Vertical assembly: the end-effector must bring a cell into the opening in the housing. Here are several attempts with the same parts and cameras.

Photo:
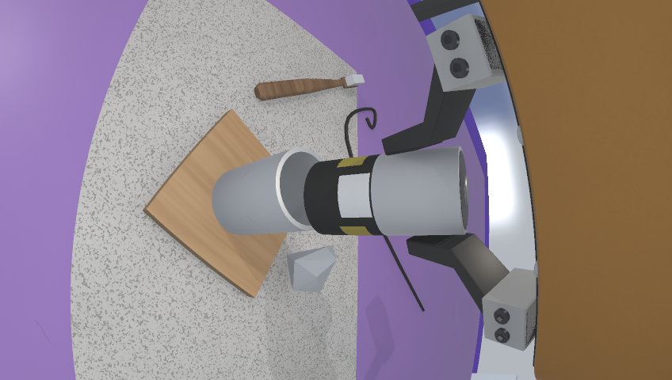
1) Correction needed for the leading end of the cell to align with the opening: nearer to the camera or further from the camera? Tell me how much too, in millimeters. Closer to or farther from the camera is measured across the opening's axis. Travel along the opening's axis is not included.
Nearer, 5 mm
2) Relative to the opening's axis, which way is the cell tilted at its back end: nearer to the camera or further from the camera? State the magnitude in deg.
Further, 7 degrees
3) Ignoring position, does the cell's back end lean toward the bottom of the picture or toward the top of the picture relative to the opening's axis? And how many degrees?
Down, 6 degrees
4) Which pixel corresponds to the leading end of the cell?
[324, 197]
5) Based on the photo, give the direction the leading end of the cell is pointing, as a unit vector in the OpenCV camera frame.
[-0.87, 0.06, 0.49]

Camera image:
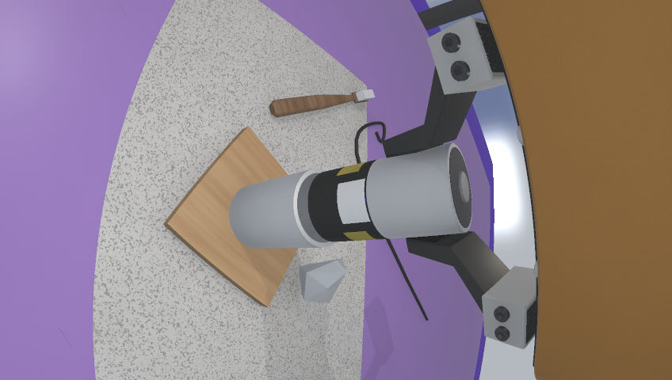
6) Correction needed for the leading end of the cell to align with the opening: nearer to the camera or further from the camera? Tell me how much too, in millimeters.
0 mm
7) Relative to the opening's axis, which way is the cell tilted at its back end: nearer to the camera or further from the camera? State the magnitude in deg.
0 degrees
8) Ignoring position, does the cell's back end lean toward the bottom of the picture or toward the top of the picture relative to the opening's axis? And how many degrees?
0 degrees
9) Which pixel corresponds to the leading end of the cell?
[331, 206]
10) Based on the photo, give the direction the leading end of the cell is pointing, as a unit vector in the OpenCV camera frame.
[-0.78, 0.14, 0.61]
